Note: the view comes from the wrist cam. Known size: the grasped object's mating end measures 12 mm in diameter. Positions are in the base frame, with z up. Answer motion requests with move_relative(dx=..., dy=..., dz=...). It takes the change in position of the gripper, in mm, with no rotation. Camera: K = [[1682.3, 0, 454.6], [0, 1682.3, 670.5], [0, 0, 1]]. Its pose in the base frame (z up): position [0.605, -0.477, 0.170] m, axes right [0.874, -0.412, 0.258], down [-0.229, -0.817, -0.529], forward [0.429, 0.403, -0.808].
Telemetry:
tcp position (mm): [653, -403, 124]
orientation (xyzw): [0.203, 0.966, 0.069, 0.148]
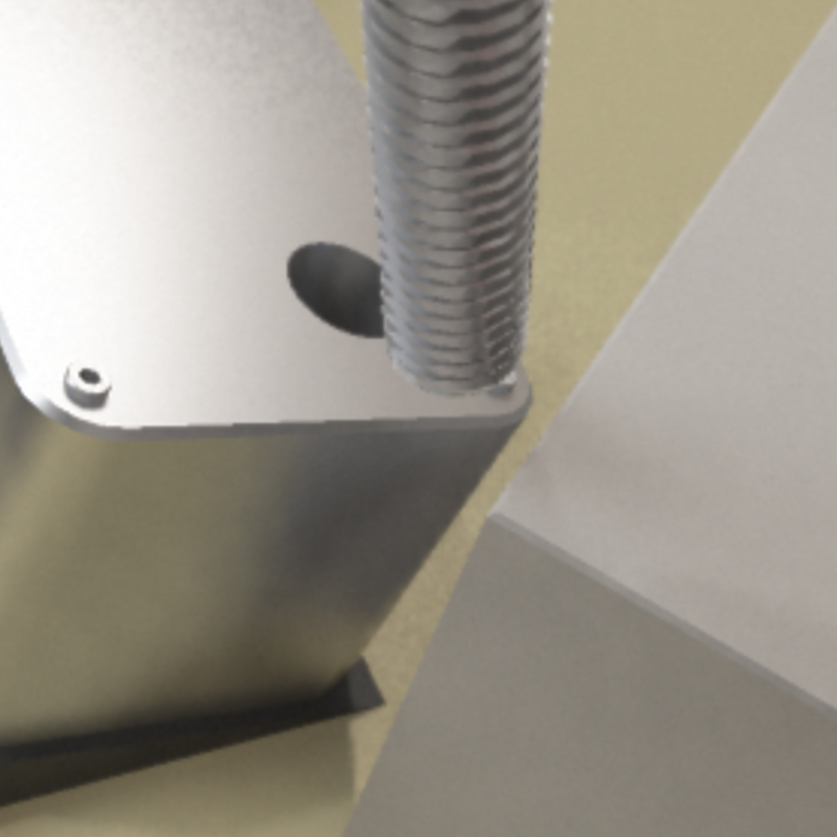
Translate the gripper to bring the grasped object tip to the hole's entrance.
move_relative(dx=5, dy=24, dz=-20)
